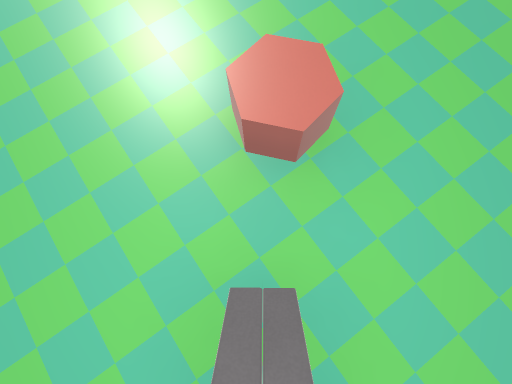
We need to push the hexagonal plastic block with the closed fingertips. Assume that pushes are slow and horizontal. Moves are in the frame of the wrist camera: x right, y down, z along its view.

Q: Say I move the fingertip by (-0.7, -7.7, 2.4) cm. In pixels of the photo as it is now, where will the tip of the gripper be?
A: (242, 91)

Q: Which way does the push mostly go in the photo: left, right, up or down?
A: up

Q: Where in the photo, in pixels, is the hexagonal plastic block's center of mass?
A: (281, 101)

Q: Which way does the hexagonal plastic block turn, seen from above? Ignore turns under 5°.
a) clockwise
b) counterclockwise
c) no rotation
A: a

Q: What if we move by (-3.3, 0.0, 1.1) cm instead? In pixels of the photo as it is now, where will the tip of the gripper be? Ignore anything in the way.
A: (167, 299)

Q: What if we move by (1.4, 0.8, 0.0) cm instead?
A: (307, 337)
